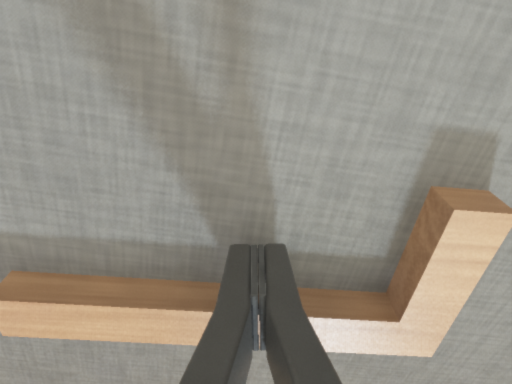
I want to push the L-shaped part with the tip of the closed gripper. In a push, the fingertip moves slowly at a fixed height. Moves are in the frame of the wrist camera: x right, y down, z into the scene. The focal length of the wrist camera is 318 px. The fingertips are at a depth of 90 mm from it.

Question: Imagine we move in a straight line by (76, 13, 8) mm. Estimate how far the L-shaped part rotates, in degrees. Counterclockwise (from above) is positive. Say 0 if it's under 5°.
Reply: -7

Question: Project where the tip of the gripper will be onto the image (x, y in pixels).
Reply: (503, 308)
